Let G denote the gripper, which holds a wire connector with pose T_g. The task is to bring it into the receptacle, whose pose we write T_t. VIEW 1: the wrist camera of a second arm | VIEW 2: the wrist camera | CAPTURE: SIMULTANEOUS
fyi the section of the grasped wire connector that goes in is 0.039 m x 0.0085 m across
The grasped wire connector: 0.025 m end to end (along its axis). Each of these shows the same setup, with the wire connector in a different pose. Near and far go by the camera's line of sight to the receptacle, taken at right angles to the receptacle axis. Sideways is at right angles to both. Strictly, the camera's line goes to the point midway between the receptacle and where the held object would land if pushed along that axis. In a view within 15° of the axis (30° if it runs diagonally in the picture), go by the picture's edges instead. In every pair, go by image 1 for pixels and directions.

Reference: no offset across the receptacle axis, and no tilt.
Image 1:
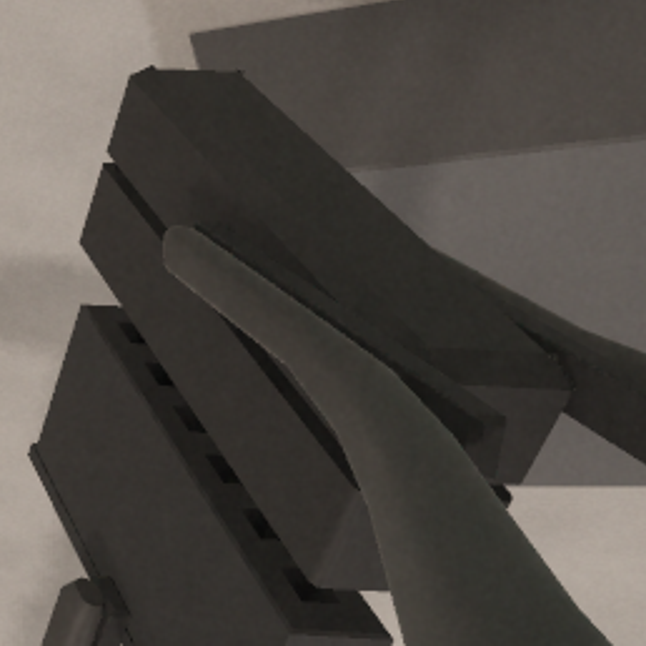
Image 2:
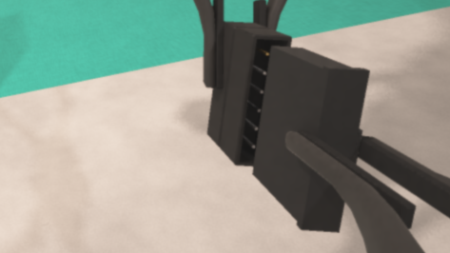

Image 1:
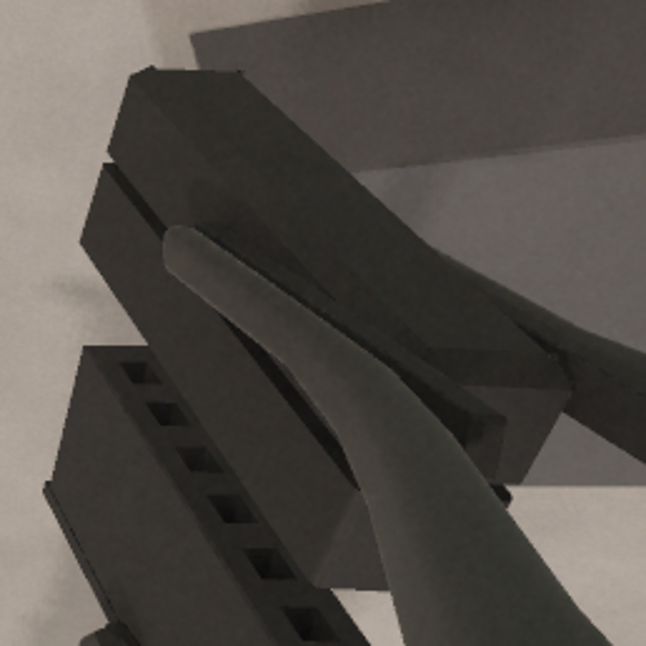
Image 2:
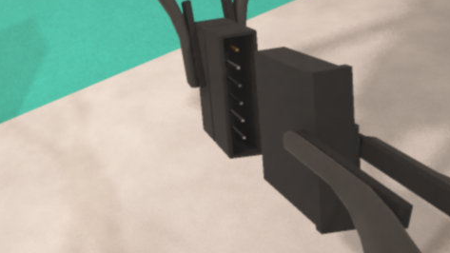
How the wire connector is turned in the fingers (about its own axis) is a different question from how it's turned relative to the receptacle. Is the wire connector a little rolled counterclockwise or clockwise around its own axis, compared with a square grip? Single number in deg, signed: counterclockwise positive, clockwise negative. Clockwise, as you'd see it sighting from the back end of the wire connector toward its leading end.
11

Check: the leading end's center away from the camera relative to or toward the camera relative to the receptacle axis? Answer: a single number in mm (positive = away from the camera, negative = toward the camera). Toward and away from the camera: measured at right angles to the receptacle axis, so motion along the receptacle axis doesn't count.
2.1

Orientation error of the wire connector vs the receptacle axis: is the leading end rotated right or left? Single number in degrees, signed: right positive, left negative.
-3

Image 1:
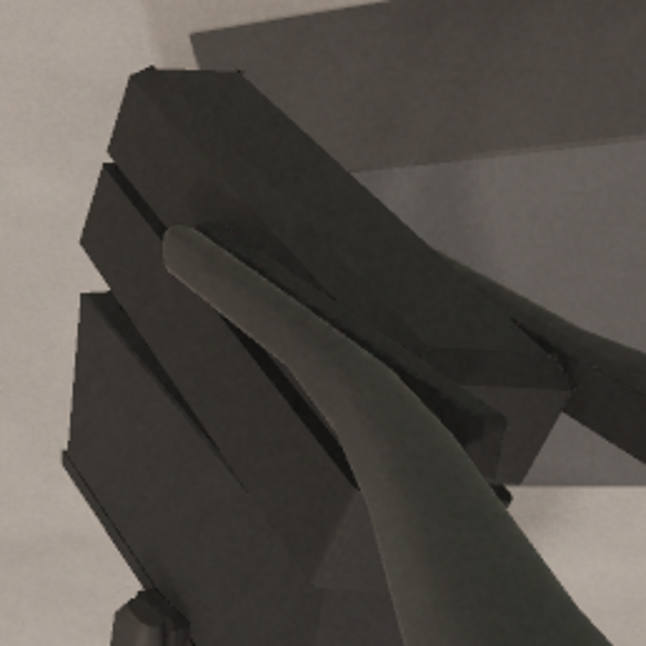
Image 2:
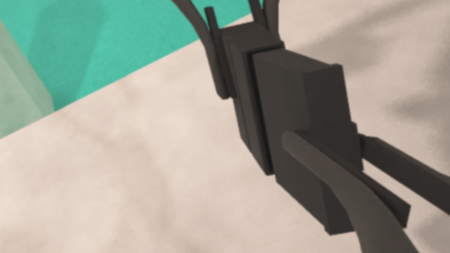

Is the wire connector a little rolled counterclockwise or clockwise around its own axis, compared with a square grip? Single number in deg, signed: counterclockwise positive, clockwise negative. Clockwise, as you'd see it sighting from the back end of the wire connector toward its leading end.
16

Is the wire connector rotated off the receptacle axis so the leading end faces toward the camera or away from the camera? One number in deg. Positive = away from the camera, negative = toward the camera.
0

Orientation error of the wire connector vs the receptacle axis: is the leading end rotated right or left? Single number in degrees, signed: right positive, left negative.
-9

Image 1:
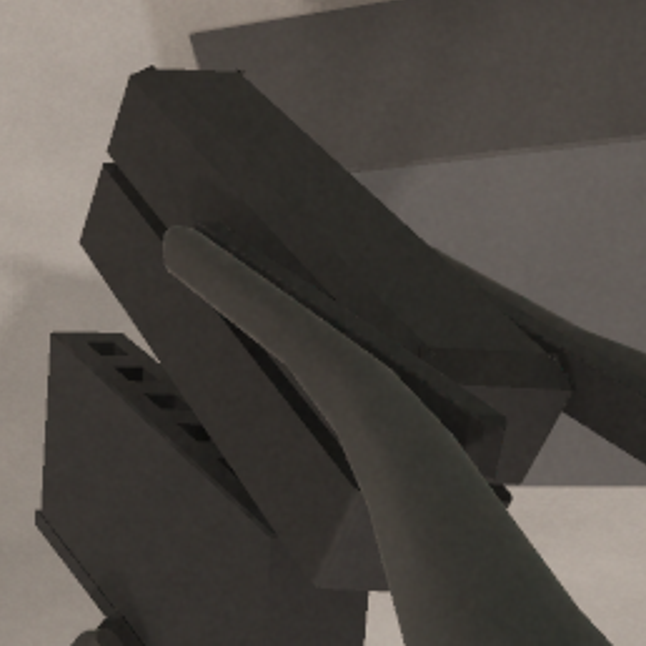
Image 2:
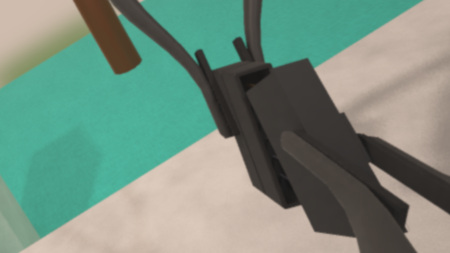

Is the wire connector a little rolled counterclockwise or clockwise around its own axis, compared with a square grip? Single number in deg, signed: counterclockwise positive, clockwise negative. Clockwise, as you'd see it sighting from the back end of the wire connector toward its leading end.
18

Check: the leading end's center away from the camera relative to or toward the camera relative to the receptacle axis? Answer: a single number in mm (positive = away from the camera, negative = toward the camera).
2.3

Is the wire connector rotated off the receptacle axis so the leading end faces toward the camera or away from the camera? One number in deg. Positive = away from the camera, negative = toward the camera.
13

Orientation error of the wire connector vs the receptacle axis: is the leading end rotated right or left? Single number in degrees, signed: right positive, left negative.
-13

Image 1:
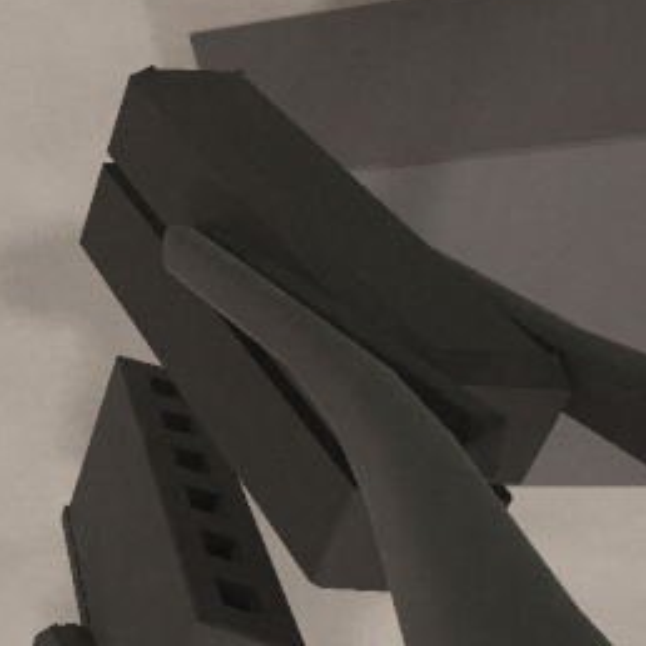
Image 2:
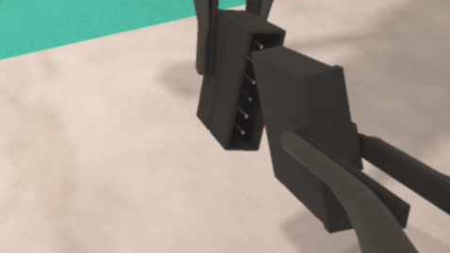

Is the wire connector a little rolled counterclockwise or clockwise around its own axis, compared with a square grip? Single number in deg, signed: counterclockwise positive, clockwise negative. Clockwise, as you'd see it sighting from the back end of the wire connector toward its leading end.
18

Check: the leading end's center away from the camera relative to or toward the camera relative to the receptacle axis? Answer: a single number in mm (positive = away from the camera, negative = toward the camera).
-0.1

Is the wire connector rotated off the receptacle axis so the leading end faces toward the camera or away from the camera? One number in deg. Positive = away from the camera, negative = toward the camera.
8

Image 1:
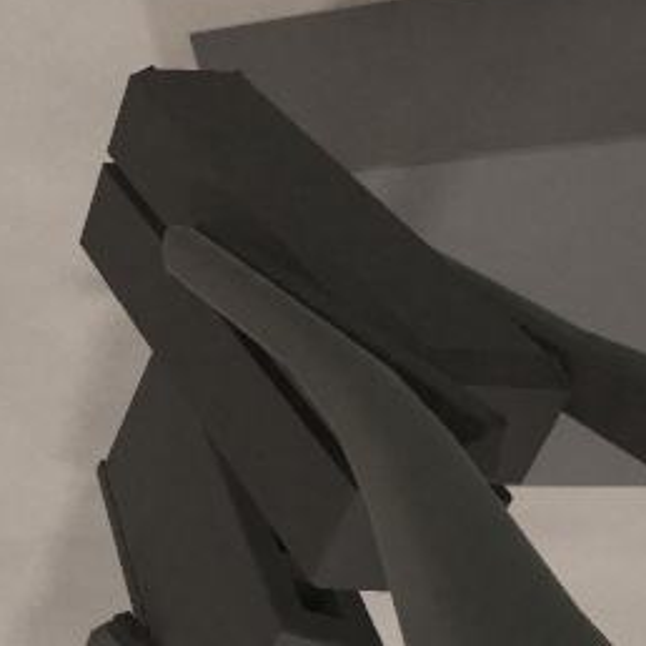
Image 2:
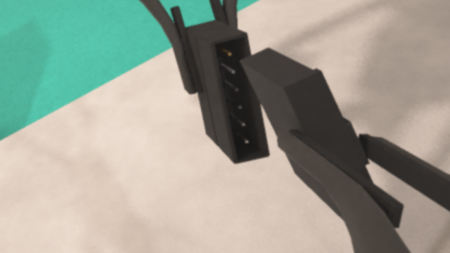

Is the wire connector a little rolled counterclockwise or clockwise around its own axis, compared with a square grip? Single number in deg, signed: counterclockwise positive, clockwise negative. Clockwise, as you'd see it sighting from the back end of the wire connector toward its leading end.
31

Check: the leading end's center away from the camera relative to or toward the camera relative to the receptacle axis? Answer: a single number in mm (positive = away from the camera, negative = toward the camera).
4.9

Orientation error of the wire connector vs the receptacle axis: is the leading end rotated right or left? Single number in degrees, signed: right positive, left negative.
2
